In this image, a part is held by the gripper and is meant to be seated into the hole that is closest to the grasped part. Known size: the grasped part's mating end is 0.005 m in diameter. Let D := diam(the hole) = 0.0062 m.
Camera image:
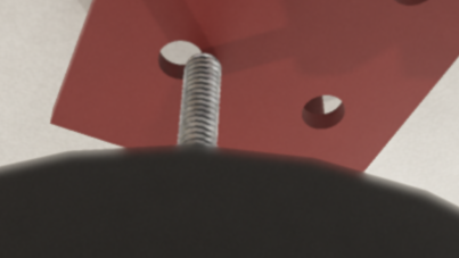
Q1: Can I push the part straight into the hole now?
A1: Not yet. Tilt the part's rear end 2.2° right and 2.9° toward the camera, pivoting on its leading end. Move the part 3.1 mm left and 0.6 mm toward the camera. Then slide it straight in.
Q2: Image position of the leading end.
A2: (203, 66)
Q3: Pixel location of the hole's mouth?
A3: (180, 60)
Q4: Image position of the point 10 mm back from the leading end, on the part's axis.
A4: (199, 117)
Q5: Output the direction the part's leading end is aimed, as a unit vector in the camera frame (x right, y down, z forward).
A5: [0.06, -0.82, 0.56]
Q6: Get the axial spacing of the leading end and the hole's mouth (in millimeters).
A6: 0.3
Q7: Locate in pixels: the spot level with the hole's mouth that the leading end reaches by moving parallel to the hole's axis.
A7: (203, 65)
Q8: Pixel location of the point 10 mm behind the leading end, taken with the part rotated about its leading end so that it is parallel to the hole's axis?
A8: (202, 114)
